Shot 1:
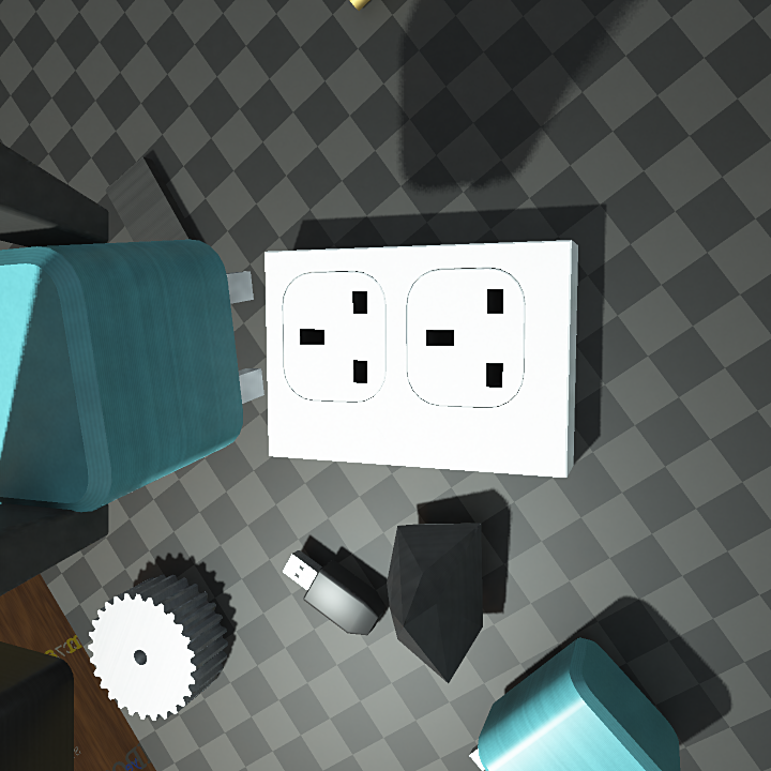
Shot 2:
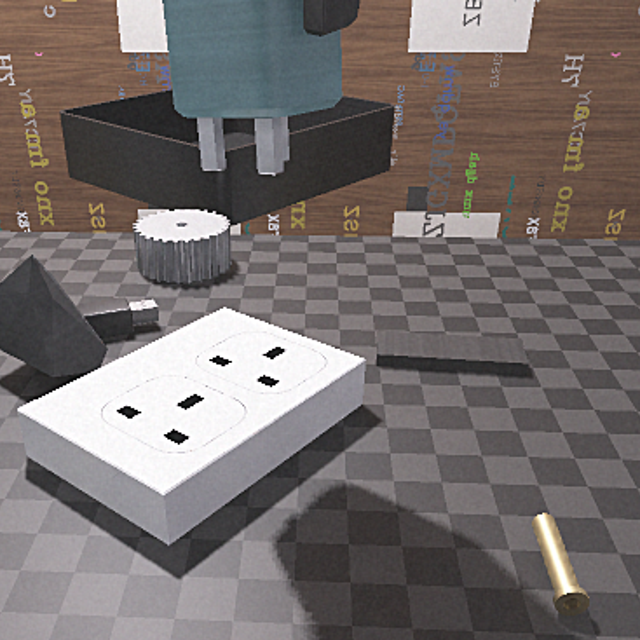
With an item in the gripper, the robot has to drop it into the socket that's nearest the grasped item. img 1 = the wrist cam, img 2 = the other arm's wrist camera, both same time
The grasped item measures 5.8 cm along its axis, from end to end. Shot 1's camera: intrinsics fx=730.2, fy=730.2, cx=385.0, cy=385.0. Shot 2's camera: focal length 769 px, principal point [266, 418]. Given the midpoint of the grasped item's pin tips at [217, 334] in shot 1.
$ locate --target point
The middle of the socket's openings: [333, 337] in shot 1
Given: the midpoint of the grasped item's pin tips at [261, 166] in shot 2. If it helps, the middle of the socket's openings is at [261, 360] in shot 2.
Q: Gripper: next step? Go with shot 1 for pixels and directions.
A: Swing the item's tail end 7 deg up in the image and 3 deg toward the camera, pivoting on its leading end. Shift the item 2.6 mm down in the image and 1.8 mm away from the camera. Then push it straight in.
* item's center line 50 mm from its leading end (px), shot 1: [43, 377]
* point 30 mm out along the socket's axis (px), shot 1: [289, 340]
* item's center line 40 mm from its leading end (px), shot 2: [252, 18]
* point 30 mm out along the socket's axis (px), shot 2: [260, 282]
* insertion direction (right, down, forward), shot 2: [0.01, 0.84, 0.55]
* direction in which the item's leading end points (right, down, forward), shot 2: [0.07, 0.89, 0.45]
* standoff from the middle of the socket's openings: 69.0 mm
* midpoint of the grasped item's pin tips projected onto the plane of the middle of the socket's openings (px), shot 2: [264, 364]
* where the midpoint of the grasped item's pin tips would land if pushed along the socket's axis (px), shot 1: [337, 328]
